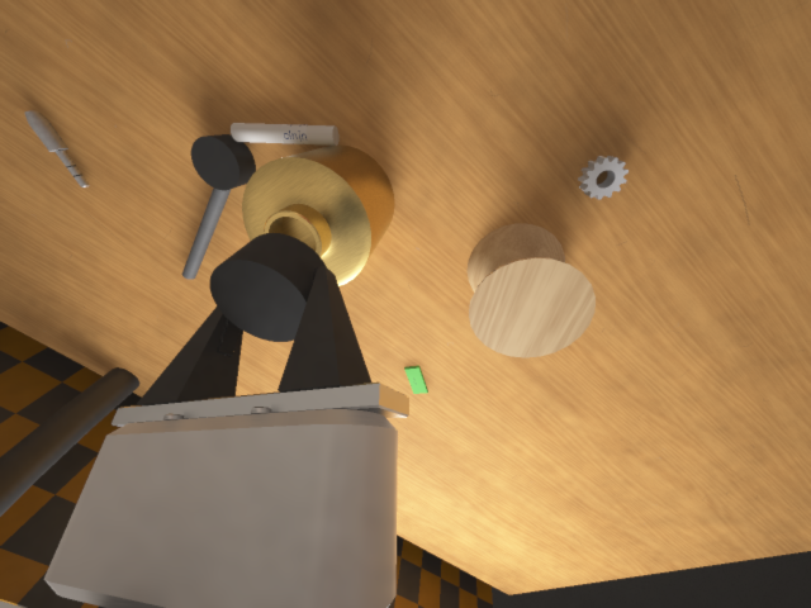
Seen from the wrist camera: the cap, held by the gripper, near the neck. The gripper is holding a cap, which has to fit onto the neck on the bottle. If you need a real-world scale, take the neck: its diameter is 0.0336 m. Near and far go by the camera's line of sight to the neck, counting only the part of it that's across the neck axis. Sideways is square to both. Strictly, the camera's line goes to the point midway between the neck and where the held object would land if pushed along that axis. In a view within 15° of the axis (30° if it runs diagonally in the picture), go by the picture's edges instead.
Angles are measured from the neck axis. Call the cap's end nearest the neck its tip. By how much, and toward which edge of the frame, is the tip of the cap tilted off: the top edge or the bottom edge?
4° toward the top edge
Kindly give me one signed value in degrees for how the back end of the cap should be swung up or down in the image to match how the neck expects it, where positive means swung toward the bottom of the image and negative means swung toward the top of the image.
-4°
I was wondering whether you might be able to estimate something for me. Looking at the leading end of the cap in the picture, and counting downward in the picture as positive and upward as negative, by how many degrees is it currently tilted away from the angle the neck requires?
-4°
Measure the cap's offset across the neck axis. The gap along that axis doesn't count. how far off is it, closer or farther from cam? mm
closer, 18.9 mm
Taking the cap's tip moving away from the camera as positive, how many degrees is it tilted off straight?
-3°
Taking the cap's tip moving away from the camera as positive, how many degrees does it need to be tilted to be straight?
3°
